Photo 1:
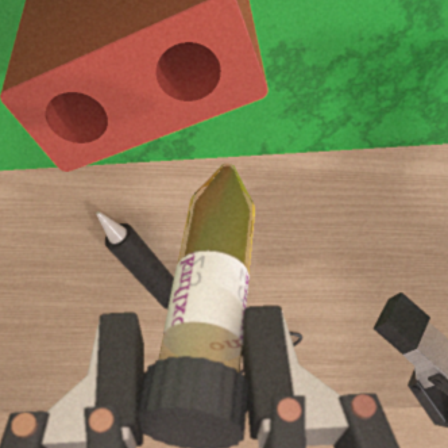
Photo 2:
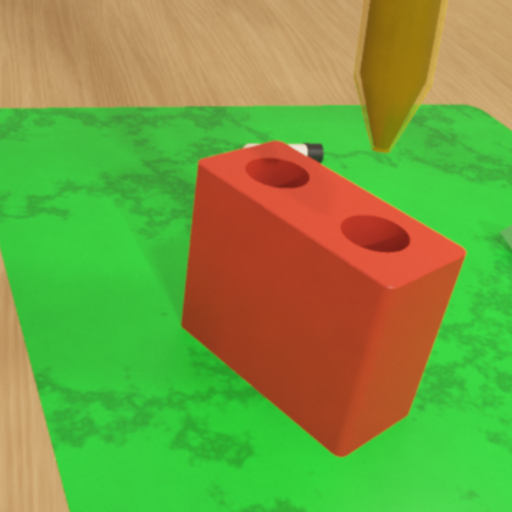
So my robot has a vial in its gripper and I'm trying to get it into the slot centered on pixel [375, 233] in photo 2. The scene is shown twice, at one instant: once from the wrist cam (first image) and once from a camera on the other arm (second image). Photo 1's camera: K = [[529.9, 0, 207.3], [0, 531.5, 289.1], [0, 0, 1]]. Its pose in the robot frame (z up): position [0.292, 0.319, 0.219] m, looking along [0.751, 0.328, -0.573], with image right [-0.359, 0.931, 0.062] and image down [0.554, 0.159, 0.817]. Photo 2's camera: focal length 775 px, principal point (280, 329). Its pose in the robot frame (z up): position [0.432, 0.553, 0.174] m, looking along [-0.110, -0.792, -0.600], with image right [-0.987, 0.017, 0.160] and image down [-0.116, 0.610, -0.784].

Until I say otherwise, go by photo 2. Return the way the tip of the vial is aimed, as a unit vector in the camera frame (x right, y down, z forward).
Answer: [-0.10, 0.88, 0.46]
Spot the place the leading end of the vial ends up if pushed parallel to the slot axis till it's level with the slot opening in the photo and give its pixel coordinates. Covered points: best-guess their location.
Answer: (353, 255)
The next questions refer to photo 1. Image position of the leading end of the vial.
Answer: (227, 169)
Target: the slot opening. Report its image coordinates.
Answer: (188, 73)
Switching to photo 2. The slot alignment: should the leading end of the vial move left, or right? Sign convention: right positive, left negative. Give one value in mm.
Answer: +4.2
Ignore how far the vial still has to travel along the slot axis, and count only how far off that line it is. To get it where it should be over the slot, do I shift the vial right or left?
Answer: right
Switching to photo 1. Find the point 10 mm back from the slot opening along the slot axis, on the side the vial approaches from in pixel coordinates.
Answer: (189, 92)
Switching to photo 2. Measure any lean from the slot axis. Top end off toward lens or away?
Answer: away
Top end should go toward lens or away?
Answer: toward
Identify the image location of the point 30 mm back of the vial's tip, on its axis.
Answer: (401, 22)
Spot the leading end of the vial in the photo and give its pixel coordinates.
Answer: (381, 150)
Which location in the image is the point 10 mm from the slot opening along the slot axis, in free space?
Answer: (383, 202)
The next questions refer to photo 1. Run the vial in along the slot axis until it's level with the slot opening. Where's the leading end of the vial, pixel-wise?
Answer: (220, 105)
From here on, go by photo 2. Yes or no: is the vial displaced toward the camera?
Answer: Yes
